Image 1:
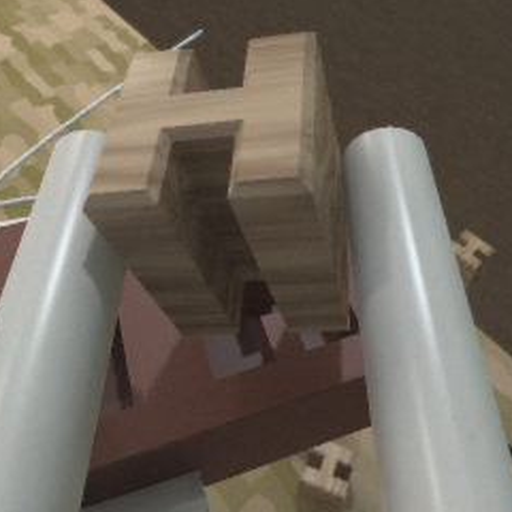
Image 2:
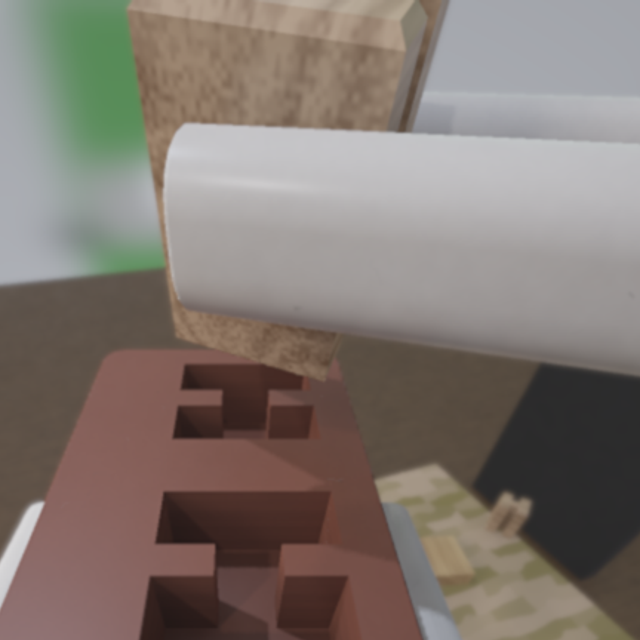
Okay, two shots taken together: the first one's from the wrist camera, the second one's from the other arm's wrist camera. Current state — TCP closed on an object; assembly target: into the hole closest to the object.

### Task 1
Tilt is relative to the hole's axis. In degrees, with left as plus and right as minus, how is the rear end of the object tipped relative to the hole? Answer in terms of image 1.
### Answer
+12°

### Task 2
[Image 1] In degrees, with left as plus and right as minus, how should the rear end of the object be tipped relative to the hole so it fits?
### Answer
-12°

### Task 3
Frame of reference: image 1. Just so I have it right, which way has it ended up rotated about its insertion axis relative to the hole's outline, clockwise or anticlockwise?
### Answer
Clockwise

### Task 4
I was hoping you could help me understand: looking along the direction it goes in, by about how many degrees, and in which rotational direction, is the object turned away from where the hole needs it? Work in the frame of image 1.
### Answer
23° clockwise

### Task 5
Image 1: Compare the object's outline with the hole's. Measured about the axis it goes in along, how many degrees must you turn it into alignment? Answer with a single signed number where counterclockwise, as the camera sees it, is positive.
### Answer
+23 degrees

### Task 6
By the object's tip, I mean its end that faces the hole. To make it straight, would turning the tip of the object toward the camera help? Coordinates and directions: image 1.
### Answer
Yes

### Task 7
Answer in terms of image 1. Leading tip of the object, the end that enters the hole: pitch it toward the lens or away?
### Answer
Toward the lens

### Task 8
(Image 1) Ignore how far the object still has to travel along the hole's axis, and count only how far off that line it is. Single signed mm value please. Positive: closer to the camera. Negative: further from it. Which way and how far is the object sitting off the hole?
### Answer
4.8

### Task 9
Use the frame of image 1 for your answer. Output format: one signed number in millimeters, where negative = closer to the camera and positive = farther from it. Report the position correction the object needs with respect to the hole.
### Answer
4.8

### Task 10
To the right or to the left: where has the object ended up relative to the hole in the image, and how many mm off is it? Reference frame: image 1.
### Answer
To the right, 0.9 mm

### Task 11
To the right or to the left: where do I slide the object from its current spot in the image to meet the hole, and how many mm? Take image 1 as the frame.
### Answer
To the left, 0.9 mm

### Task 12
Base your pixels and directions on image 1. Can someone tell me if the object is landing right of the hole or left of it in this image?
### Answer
It's landing right of it.

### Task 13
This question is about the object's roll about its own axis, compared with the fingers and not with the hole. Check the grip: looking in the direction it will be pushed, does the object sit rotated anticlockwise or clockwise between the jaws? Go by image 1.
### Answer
It sits rotated clockwise between the jaws.
